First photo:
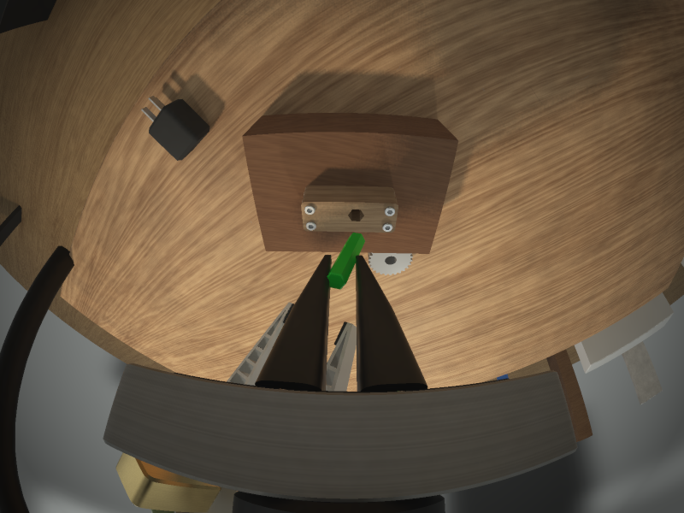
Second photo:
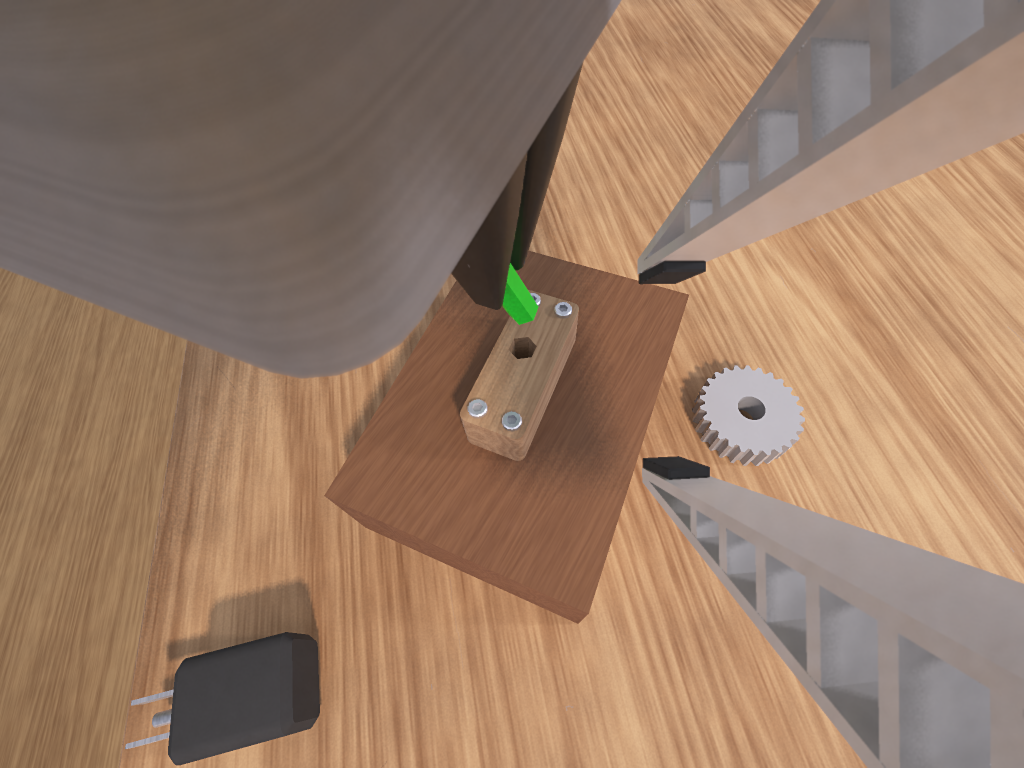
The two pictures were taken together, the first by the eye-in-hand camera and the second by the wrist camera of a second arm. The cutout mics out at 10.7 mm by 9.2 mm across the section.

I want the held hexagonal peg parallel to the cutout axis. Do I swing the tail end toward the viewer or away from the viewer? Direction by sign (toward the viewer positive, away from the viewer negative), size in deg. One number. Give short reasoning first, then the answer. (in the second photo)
Leading end at [524, 312]
10 mm back along its center line: [514, 297]
If it were straight, that would be at [524, 292]
The difference has a component of 3.5 px toward the viewer
At about 2.47 px/mm, that's 3.5 / 2.47 = 1.4 mm
Its tail end leans asin(1.4 / 10) = 8° that way, so its leading end points away from the viewer
Answer: -8
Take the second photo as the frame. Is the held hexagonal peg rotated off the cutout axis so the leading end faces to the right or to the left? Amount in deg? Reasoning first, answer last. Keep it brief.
Leading end at [524, 312]
10 mm back along its center line: [514, 297]
If it were straight, that would be at [524, 292]
The difference has a component of 9.8 px to the left
At about 3.18 px/mm, that's 9.8 / 3.18 = 3.1 mm
Its tail end leans asin(3.1 / 10) = 18° that way, so its leading end points to the right
Answer: Right, 18 deg
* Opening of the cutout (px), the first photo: [356, 215]
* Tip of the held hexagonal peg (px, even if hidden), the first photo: [357, 239]
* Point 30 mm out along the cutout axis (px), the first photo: [357, 246]
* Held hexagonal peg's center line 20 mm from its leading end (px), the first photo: [348, 256]
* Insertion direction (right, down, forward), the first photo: [0.02, -0.70, 0.72]
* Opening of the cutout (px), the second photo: [522, 347]
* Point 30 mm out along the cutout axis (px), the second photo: [520, 295]
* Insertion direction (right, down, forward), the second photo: [0.05, 0.49, 0.87]
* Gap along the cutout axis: 21.9 mm
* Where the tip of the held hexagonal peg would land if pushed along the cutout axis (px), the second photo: [526, 348]
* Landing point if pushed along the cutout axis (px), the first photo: [356, 217]
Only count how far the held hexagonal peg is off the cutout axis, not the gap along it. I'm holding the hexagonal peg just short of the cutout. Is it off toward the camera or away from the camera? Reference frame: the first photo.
It's off away from the camera.
